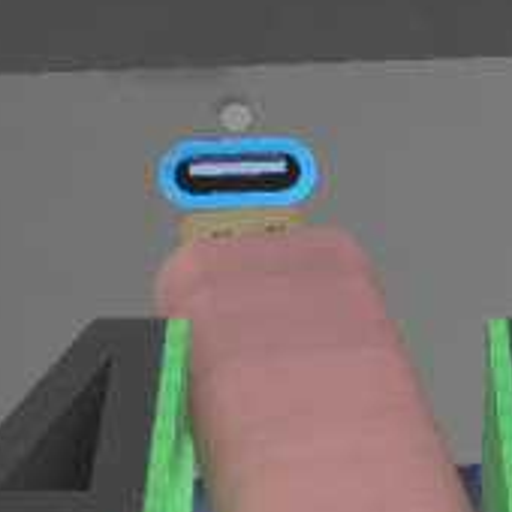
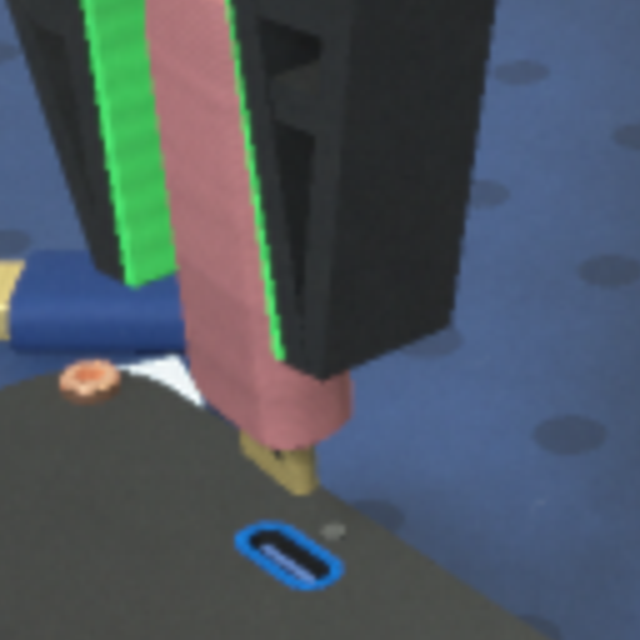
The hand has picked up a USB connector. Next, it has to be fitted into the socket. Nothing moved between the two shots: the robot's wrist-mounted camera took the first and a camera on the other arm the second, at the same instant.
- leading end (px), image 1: (240, 223)
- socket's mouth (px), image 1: (237, 173)
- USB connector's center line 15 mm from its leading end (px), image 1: (285, 354)
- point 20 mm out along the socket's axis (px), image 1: (254, 308)
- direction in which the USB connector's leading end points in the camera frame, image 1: [-0.22, -0.62, 0.76]
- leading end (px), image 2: (280, 466)
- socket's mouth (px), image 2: (288, 555)
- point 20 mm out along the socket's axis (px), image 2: (272, 330)
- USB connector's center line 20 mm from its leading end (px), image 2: (257, 261)
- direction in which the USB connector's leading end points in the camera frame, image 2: [0.03, 0.81, 0.58]
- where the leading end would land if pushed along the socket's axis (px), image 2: (286, 554)
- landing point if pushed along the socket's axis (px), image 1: (233, 173)
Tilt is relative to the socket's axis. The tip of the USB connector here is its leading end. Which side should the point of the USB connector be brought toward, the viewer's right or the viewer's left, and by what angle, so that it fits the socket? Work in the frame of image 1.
The viewer's right, 7°
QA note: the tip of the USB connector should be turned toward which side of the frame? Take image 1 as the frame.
Right
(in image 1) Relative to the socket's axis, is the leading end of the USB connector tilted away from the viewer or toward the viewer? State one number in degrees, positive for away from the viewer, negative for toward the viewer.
-8
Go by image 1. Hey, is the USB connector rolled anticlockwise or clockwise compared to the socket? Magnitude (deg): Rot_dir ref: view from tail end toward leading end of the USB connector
0°
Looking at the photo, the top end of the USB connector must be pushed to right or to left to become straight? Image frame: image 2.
right
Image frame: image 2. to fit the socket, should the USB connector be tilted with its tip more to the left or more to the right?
left
